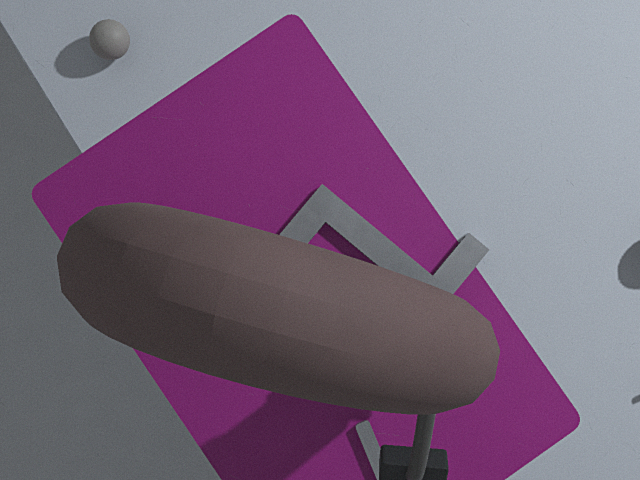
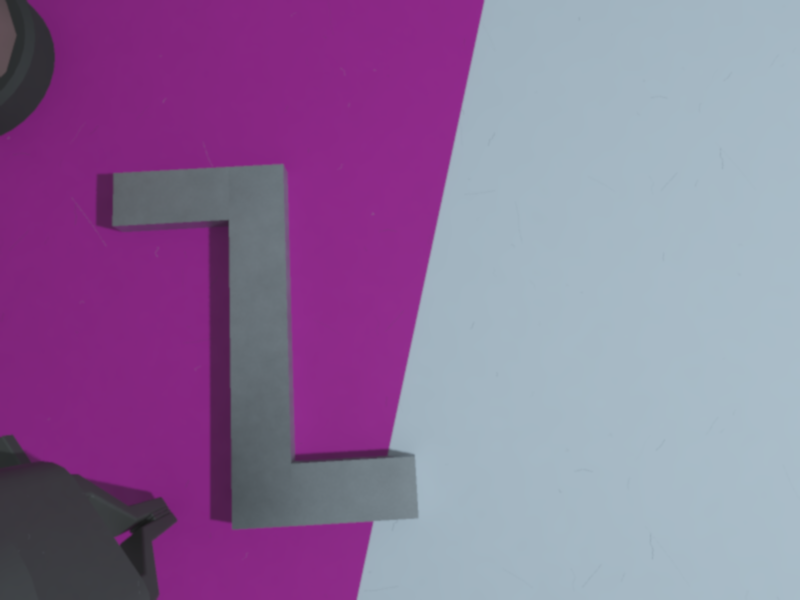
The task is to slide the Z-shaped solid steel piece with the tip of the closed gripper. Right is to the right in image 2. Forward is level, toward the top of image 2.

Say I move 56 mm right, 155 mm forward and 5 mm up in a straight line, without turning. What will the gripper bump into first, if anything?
The Z-shaped solid steel piece
